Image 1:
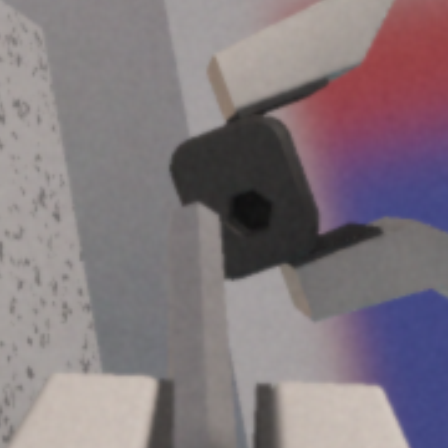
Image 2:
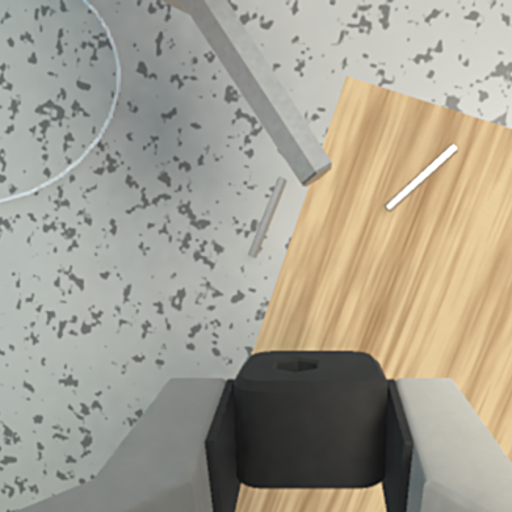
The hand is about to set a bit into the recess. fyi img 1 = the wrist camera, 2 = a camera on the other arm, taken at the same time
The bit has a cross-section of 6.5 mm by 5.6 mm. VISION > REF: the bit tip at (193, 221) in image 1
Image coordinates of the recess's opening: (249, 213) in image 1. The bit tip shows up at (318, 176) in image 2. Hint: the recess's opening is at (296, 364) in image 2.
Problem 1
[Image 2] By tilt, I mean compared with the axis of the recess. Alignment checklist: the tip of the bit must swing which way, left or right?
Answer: left
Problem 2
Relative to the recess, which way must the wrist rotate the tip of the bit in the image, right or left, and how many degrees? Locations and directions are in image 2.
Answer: Left, 34 degrees
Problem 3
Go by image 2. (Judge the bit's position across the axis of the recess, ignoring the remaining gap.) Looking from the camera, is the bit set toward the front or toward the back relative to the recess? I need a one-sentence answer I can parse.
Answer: It is set toward the back.
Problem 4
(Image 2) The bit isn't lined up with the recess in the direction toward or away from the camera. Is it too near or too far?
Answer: Too far
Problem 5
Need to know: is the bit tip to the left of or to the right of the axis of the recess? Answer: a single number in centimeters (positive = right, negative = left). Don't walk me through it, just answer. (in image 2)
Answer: 0.35
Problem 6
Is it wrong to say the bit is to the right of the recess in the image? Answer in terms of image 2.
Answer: No
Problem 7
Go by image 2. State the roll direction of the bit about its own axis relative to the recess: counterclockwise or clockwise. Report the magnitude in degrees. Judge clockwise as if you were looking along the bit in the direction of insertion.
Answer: 3 degrees clockwise
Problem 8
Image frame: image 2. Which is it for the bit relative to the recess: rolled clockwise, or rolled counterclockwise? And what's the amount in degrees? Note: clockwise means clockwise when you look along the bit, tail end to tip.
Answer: 3 degrees clockwise
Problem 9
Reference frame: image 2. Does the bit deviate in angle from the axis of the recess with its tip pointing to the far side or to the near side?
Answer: near side
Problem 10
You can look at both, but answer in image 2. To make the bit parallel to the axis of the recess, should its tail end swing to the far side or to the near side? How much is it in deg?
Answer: 4 degrees to the near side
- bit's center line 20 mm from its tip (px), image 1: (198, 347)
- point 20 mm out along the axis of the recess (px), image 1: (234, 230)
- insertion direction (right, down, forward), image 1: [0.11, -0.17, 0.98]
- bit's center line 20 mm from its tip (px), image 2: (244, 63)
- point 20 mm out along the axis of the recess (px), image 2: (295, 237)
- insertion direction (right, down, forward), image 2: [0.00, 0.99, 0.17]
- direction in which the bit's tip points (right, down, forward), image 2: [0.56, 0.83, 0.09]
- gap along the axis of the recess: 2.92 cm
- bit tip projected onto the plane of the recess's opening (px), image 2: (318, 359)
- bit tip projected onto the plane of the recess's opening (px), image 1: (223, 199)
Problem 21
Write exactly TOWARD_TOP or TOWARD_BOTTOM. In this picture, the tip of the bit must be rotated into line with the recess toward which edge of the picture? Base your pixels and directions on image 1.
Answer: TOWARD_BOTTOM
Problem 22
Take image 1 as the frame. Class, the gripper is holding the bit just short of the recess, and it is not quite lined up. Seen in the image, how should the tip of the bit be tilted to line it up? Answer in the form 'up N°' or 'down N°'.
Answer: down 33°
